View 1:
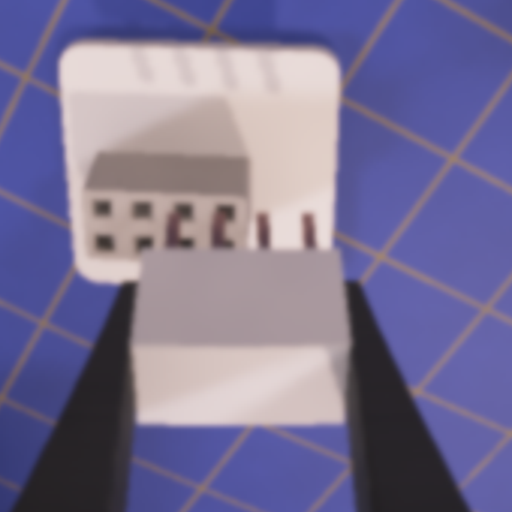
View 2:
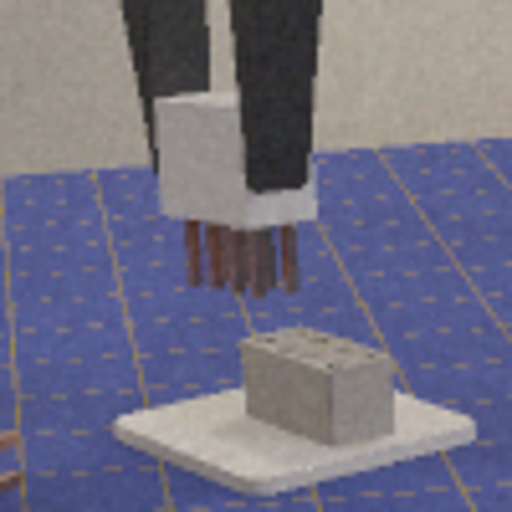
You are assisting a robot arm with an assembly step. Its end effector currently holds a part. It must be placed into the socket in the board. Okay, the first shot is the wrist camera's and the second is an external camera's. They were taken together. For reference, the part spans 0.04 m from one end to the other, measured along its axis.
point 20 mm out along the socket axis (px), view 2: x=306, y=251
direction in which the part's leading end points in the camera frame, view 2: [0.06, 1.00, -0.06]
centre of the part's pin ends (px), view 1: x=240, y=236
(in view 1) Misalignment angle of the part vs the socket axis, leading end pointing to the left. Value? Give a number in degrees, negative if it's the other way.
4.5
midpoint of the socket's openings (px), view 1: x=164, y=228
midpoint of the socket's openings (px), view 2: x=314, y=347
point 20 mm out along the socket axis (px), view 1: x=149, y=288
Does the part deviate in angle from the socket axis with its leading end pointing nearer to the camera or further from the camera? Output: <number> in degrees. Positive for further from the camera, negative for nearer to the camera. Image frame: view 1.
-2.6
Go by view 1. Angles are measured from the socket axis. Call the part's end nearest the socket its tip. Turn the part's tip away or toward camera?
away
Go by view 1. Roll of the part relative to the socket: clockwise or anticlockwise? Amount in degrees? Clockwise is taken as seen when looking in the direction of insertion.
0.0 degrees
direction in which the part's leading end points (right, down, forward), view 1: [0.00, -0.51, 0.86]
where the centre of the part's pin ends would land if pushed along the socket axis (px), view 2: x=247, y=338
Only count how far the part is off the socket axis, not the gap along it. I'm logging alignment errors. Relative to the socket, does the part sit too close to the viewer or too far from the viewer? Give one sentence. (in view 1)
It sits too close to the viewer.
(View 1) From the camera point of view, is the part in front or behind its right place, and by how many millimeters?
In front, 8 mm
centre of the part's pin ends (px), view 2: x=243, y=288
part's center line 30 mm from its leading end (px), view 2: x=233, y=144
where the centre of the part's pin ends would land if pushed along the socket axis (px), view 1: x=244, y=206
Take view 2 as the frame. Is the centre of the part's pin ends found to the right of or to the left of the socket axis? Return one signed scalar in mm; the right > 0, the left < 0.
-14
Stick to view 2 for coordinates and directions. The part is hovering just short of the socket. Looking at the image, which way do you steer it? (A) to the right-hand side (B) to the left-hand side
A
